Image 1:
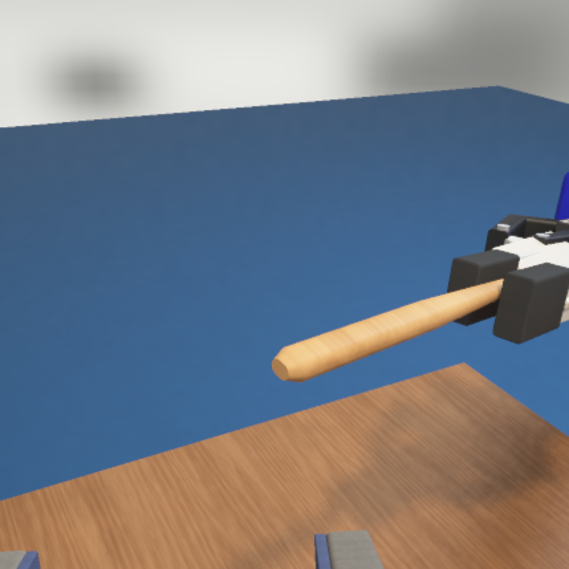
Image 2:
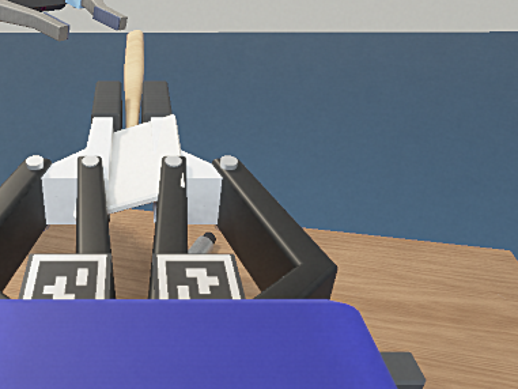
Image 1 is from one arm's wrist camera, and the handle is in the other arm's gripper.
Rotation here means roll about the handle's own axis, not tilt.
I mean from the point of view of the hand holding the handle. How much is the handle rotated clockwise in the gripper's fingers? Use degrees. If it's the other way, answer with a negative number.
-19
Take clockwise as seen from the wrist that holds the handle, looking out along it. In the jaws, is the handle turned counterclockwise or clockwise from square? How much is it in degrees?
19° counterclockwise
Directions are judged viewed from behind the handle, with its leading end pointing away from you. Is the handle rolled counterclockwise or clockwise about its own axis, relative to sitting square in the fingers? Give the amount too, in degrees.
19° counterclockwise
